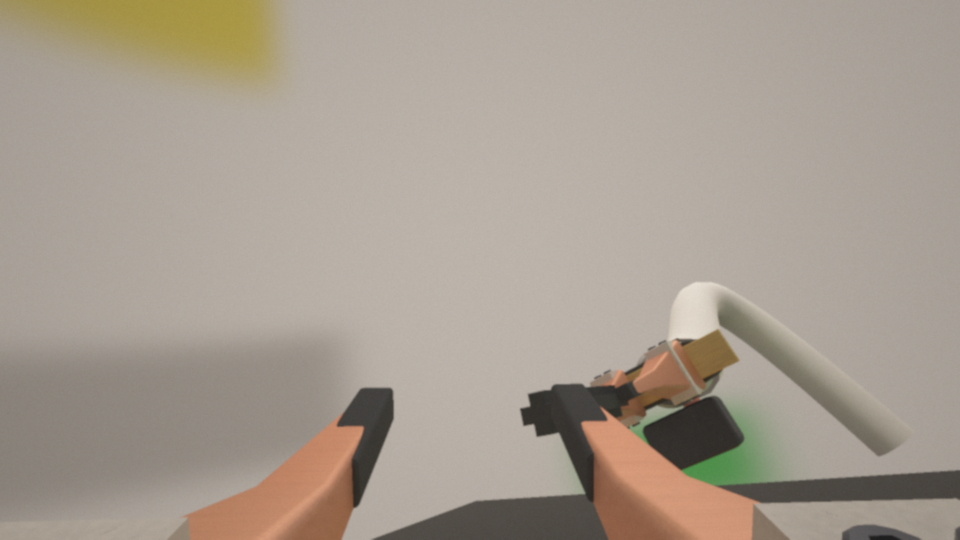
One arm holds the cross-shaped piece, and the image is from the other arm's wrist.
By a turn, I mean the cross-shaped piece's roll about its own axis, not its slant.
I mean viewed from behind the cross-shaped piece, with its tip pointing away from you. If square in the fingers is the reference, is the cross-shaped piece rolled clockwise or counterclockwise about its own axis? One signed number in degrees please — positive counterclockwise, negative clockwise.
14

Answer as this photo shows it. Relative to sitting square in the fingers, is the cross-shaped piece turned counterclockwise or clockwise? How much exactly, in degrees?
clockwise, 14 degrees
